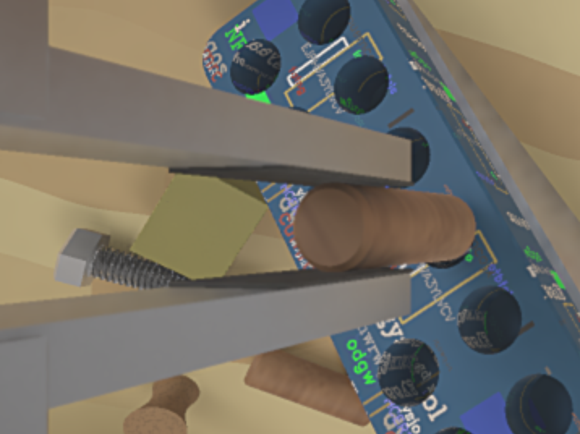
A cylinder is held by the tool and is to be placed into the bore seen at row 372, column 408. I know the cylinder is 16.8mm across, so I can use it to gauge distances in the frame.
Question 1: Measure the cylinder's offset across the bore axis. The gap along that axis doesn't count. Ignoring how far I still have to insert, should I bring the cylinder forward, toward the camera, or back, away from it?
I should bring it back.
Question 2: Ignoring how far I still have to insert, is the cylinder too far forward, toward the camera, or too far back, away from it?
It's too far forward.
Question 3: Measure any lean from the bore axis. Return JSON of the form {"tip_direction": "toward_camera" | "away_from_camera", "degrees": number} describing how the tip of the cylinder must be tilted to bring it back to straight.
{"tip_direction": "toward_camera", "degrees": 2}
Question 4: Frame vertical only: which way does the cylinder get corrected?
Toward the bottom
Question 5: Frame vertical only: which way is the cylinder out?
Toward the top
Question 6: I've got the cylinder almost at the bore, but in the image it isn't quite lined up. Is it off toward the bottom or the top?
top
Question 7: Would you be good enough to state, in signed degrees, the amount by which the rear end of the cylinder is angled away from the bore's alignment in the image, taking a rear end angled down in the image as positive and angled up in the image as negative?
+9°
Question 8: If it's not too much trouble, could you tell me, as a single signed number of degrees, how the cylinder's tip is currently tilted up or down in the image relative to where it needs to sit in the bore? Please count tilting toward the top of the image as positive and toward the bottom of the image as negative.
+9°
